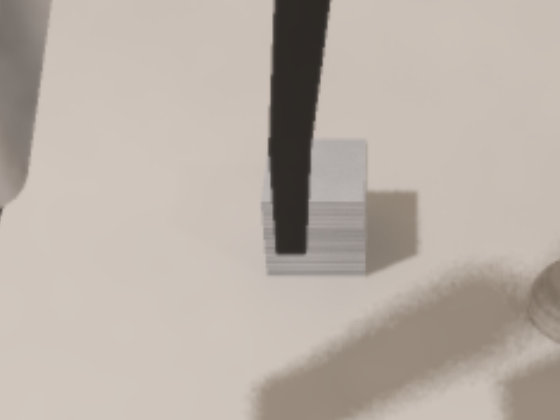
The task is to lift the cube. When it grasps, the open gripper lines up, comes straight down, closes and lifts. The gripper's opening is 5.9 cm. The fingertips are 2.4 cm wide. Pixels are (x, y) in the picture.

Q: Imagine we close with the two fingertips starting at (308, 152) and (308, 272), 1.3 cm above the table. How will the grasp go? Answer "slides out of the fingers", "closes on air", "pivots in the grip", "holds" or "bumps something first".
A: holds
